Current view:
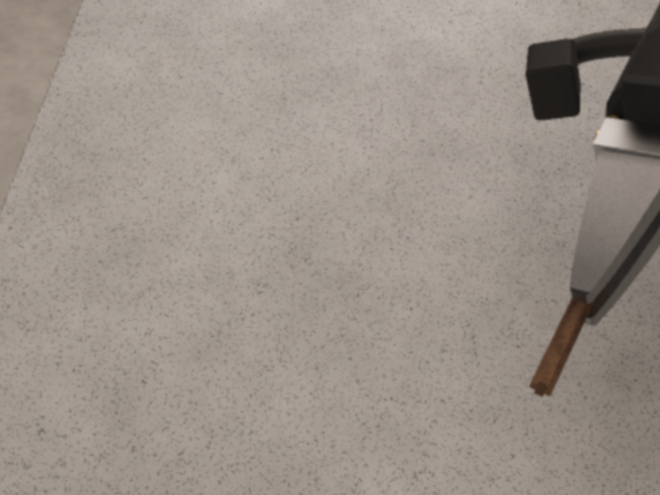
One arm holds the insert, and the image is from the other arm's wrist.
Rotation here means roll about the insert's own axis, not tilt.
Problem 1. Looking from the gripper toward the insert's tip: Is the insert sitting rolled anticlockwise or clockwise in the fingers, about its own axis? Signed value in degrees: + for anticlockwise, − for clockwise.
17
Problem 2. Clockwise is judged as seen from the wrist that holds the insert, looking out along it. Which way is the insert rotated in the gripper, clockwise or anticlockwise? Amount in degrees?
Anticlockwise, 17°
